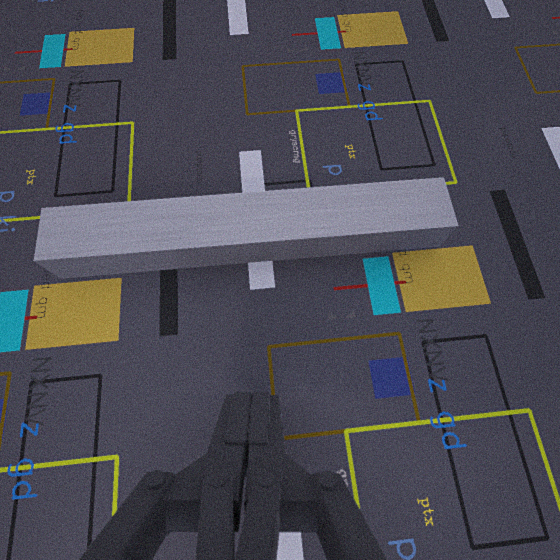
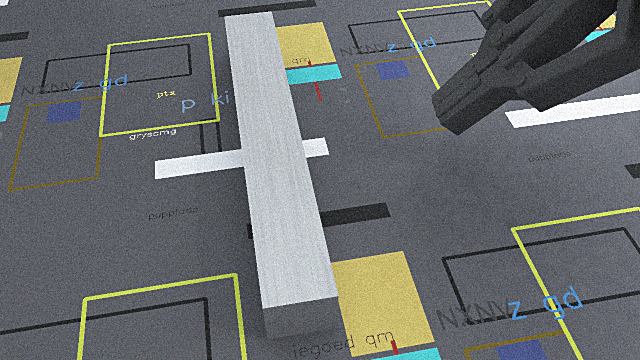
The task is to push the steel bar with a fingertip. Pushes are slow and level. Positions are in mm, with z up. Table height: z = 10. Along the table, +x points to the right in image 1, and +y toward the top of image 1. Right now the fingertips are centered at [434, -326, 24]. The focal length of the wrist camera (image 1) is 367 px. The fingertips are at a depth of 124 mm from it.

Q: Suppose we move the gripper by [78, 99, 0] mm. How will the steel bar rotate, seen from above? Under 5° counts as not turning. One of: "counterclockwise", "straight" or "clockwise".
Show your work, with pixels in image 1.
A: The push goes from [252, 407] to [438, 167].
In image 1, it goes mostly up.
The center of mass is at [250, 228]. Projected to the push's height, it's at [249, 222].
The push's line passes right of the center of mass.
Pushing up, right of the center of mass, turns it counterclockwise.
Answer: counterclockwise

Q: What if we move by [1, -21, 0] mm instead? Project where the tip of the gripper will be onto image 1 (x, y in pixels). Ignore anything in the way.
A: [253, 479]

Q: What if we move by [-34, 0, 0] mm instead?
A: [152, 407]

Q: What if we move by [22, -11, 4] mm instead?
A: [318, 442]
